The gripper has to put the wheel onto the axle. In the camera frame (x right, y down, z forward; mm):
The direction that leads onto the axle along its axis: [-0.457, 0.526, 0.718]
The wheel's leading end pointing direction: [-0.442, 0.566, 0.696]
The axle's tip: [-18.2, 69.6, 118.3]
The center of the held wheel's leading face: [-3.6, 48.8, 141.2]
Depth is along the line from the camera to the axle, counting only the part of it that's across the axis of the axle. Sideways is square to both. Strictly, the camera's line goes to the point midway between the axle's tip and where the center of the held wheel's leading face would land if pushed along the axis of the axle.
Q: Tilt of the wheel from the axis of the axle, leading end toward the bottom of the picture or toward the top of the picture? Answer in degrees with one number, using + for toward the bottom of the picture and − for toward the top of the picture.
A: +3
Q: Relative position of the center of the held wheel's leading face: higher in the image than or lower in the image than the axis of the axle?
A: higher
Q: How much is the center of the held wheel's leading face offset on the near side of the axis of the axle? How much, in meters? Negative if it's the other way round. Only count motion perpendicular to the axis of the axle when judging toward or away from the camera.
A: -0.0282
